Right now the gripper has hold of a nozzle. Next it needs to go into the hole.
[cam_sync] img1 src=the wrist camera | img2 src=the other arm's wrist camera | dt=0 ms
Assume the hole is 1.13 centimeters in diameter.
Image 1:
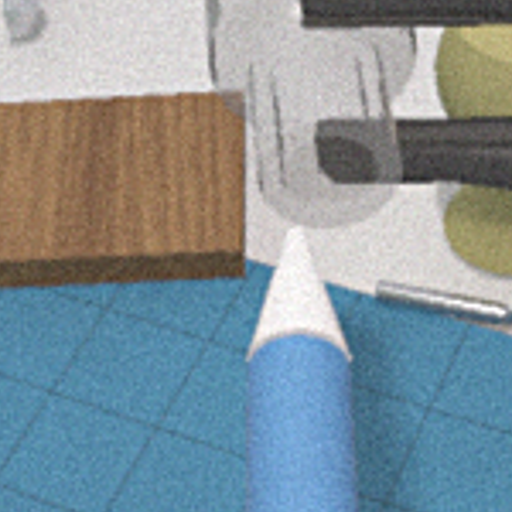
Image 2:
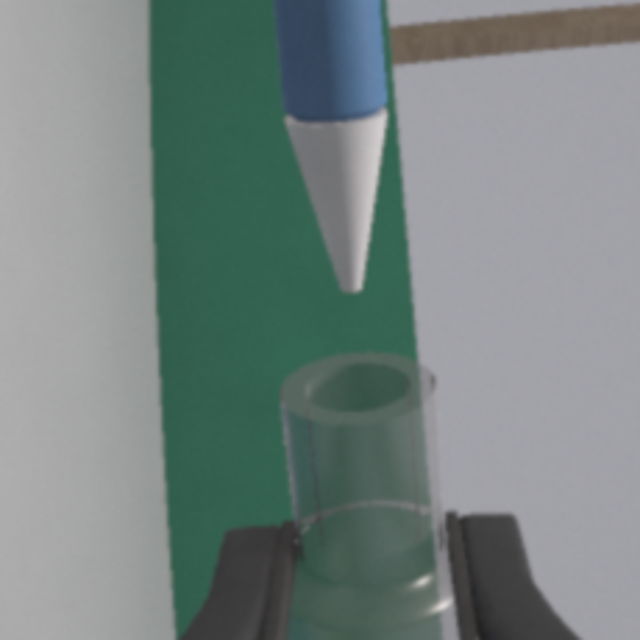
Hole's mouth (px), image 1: (330, 174)
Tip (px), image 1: (296, 235)
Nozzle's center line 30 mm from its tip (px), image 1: (300, 447)
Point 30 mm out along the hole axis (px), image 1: (358, 366)
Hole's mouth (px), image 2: (357, 386)
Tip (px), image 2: (351, 288)
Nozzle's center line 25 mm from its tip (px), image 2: (331, 57)
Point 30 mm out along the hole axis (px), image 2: (336, 113)
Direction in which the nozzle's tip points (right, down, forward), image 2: [0.07, 0.94, 0.35]
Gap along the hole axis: 9 mm
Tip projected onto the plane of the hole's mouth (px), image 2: (357, 367)
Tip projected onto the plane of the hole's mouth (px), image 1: (289, 180)
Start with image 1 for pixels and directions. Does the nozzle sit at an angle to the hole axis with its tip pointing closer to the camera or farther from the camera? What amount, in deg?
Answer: Closer, 1°
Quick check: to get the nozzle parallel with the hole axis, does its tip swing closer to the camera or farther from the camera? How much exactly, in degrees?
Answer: Farther, 1°
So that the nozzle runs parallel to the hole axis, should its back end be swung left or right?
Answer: Right
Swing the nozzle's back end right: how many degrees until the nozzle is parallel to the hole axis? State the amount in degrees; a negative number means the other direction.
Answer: 4
